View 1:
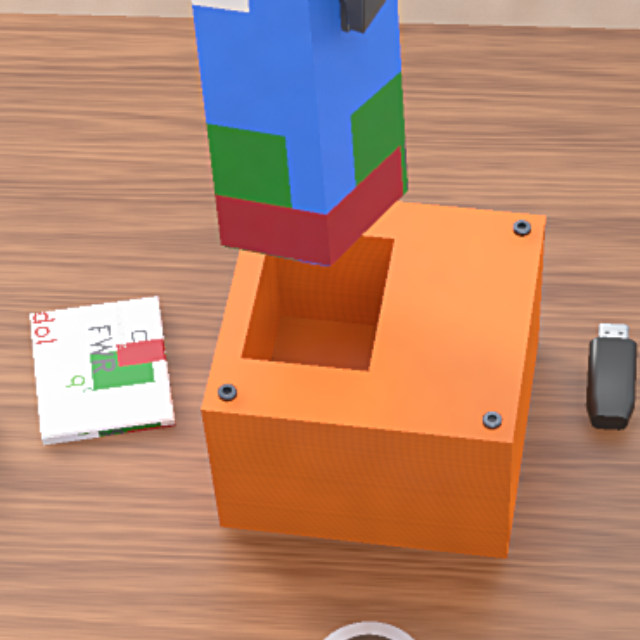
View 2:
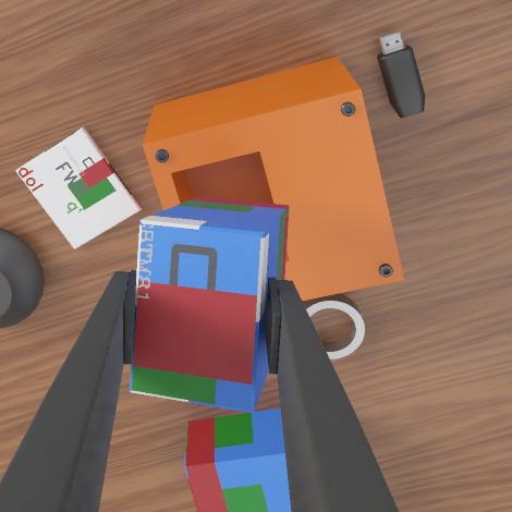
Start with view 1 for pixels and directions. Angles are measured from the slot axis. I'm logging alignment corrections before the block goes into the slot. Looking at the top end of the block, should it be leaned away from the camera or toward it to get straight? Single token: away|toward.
toward

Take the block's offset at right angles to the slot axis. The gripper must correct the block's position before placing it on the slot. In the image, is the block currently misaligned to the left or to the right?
To the right

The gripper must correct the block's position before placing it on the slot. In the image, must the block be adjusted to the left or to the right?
To the left

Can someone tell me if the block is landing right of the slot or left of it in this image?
It's landing right of it.

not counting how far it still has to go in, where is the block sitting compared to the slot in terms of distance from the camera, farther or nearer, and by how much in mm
nearer, 3 mm

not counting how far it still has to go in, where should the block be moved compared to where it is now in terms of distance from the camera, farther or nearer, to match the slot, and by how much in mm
farther, 3 mm

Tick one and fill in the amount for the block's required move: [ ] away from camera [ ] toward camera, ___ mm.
Away from camera, 3 mm

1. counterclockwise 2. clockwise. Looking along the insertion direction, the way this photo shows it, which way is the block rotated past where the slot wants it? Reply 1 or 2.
2

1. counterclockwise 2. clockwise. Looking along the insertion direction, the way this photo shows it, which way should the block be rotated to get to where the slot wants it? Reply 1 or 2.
1
